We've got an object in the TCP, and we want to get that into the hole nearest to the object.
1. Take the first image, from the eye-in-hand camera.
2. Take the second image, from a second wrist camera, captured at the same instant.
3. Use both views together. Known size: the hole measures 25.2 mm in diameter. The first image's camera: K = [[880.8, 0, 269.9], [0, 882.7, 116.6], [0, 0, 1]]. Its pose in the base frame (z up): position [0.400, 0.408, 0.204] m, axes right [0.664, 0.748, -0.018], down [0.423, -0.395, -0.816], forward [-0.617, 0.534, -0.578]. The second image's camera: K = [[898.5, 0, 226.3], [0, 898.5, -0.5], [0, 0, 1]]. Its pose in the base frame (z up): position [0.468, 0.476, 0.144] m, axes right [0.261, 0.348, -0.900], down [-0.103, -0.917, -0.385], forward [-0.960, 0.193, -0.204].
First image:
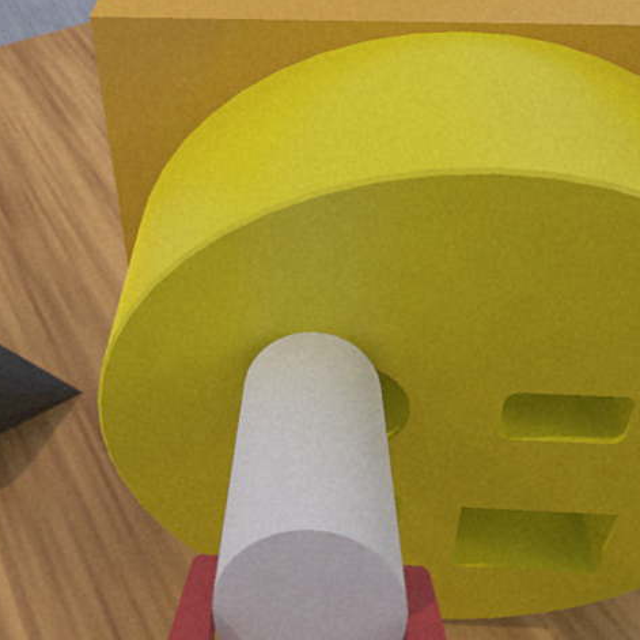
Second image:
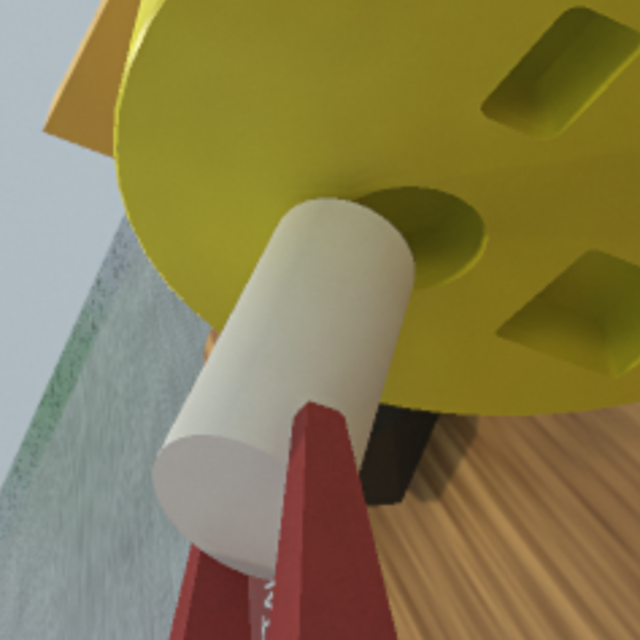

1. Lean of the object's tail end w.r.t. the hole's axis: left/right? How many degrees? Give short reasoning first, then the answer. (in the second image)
Tip at (342, 258)
30 mm back along its center line: (282, 409)
If it were straight, that would be at (352, 448)
The difference has a component of 65.8 px left
At about 7.81 px/mm, that's 65.8 / 7.81 = 8.4 mm
Its tail end leans asin(8.4 / 30) = 16° that way, so its tip points right
So: Left, 16 deg
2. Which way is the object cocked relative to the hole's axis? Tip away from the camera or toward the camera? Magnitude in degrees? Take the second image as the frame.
Away, 12 deg
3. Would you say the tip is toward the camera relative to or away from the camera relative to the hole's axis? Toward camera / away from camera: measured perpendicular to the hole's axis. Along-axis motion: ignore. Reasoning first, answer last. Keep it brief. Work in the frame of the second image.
The second image: tip at (342, 258), hole at (405, 241)
The first image: tip at (312, 394), hole at (337, 409)
Let g be the gap along the axis, d the offset away from the second image's camera, and s the offset to the right in the second image
s ≈ -10.0 mm
In the second image it looks 1.8 mm out along the axis: 0.77 g + 0.64 d + 0.03 s = 1.8
In the first image it looks -4.1 mm across the axis (right is positive): -0.84 d + 0.54 s = -4.1
Solving: g = 4.0 mm, d = -1.5 mm
So: Toward
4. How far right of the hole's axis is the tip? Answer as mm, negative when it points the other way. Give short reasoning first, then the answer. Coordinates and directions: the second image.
Tip at (342, 258), hole at (405, 241)
Gap along the axis ≈ 4.1 mm
Pushed straight in, it lands at (341, 238)
Its miss has a component of 63.7 px left
Scale that way ≈ 6.35 px/mm
Offset = 63.7 / 6.35 = 10.0 mm
So: -10.0
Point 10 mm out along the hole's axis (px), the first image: (337, 460)
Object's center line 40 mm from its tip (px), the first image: (309, 581)
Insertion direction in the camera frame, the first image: [0.06, -0.58, 0.81]
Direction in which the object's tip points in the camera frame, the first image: [0.05, -0.26, 0.96]
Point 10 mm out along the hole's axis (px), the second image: (412, 294)
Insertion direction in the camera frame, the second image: [0.06, -0.58, 0.81]
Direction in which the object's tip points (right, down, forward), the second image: [0.37, -0.40, 0.84]
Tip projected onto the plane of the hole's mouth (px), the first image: (312, 373)
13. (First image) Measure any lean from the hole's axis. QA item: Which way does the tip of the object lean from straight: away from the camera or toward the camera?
The tip leans 20° away from the camera.
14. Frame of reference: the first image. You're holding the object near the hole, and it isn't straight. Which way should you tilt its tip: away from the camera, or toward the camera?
toward
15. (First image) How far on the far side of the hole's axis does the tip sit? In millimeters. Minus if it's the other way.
-9.2
